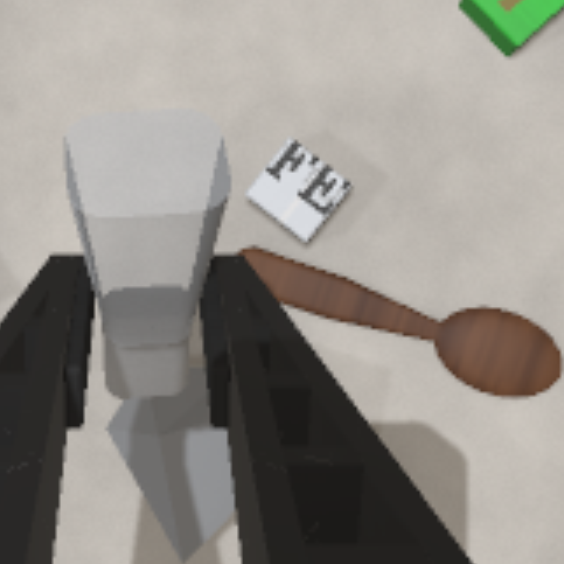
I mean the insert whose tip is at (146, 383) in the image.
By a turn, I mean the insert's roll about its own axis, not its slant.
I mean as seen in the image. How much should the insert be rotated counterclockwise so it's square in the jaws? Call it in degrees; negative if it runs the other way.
-5
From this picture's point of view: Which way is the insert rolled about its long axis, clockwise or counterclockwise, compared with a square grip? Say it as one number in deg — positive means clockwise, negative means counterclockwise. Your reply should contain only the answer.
-5
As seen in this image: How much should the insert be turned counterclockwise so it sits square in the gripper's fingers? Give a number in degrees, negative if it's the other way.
-5
